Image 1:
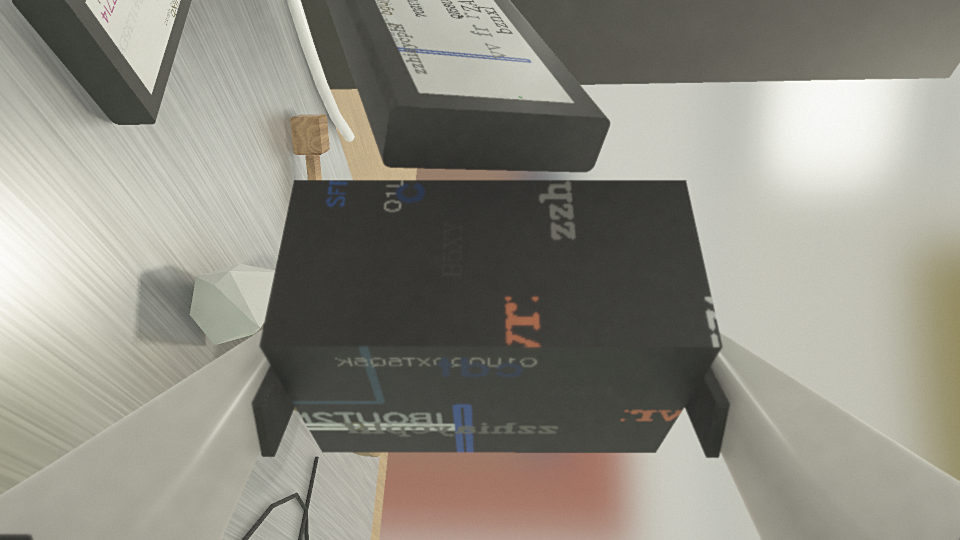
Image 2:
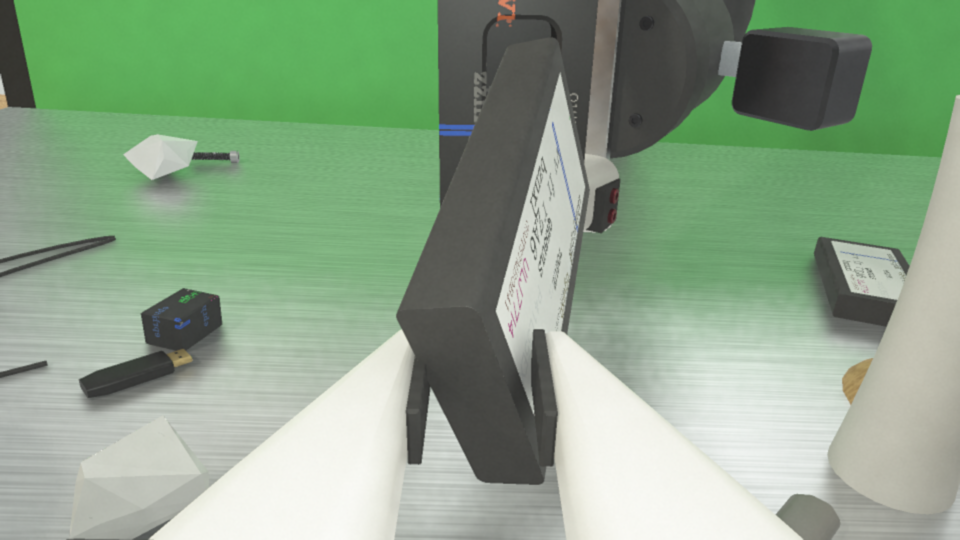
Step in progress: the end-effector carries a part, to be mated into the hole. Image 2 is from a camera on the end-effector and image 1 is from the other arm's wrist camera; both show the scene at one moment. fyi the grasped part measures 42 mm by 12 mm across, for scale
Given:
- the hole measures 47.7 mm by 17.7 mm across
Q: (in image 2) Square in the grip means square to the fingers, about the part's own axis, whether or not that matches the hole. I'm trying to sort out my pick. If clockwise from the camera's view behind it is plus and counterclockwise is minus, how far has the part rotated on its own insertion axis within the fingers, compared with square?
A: -17°

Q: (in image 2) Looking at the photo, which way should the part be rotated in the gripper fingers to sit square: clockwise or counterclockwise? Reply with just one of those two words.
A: clockwise

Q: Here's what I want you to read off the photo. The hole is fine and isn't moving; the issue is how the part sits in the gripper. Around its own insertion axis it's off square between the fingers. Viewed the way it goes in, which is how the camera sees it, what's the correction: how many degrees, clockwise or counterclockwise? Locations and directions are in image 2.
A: 17 degrees clockwise

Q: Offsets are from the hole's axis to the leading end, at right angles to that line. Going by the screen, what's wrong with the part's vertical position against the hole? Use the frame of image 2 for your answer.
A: It's high

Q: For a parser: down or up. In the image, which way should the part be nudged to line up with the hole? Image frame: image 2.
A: down

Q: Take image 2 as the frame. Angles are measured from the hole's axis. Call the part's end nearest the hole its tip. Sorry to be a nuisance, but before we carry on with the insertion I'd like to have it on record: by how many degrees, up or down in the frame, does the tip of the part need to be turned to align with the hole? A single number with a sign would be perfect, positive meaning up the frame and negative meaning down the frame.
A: -17°

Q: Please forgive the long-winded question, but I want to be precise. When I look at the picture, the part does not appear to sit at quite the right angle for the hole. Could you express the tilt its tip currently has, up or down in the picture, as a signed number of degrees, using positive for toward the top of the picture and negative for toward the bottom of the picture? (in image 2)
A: +17°

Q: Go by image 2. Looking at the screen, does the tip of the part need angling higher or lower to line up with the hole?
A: Lower

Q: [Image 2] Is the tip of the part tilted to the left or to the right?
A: The tip is tilted to the right.

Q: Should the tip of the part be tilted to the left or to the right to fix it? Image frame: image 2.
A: The tip should be tilted to the left.

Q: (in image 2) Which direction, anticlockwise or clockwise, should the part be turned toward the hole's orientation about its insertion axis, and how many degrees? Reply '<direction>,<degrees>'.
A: clockwise,15

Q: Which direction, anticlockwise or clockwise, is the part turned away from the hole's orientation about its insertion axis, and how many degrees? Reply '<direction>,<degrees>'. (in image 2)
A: anticlockwise,15

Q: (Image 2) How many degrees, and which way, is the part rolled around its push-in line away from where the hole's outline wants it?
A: 15° counterclockwise.

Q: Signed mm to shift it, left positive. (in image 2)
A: 6.4 mm

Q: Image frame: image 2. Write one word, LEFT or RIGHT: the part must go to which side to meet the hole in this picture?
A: LEFT

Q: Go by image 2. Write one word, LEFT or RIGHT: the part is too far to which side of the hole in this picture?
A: RIGHT
